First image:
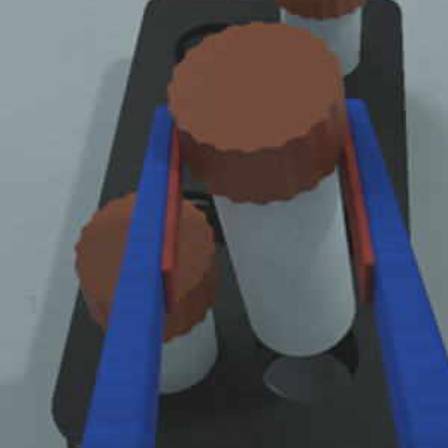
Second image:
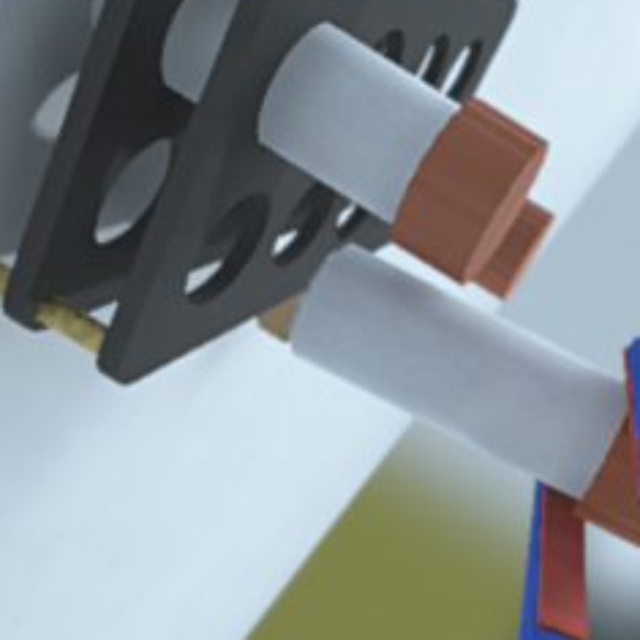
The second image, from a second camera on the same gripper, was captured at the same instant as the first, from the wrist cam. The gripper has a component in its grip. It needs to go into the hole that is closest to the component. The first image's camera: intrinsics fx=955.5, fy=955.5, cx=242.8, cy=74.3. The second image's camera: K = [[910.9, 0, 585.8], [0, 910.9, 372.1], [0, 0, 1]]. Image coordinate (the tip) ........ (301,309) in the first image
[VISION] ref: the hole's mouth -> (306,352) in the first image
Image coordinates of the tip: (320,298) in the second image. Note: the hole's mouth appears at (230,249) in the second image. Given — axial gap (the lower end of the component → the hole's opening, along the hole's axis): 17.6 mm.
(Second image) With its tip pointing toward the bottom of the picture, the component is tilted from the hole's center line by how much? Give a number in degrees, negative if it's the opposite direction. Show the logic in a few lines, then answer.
Tip at (320,298)
50 mm back along its center line: (576,427)
If it were straight, that would be at (564,447)
The difference has a component of 22.8 px toward the top of the picture
At about 5.7 px/mm, that's 22.8 / 5.7 = 4.0 mm
Its tail end leans asin(4.0 / 50) = 5° that way, so its tip points toward the bottom of the picture
Answer: 5

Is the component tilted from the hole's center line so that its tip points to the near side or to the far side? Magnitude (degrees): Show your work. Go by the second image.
If it were straight, the component would be seen about 77° from end-on
It's seen about 74° from end-on
Its tail end leans 77 - 74 = 3° to the near side, so its tip points to the far side
Answer: far side, 3 deg

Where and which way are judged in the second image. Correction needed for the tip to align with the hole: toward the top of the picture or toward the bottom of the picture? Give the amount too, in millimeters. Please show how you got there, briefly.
Tip at (320,298), hole at (230,249)
Gap along the axis ≈ 17.6 mm
Pushed straight in, it lands at (233,244)
Its miss has a component of 5.3 px toward the top of the picture
Scale that way ≈ 5.79 px/mm
Offset = 5.3 / 5.79 = 0.9 mm
Answer: down, 0.9 mm

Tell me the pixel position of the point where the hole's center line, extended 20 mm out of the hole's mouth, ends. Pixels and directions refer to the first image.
(305,304)

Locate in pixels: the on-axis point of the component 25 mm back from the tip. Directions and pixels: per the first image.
(287,241)

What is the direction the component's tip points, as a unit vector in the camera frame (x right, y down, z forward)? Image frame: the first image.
[0.15, 0.68, 0.71]

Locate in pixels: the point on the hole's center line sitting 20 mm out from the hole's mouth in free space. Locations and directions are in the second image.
(329,310)

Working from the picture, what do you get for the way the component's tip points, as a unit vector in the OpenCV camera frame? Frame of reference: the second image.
[-0.89, -0.45, -0.01]

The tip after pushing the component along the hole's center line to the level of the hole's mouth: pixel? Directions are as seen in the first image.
(303,350)

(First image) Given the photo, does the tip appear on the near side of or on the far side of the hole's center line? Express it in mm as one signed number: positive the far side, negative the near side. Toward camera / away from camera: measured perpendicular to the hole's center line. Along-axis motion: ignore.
0.5
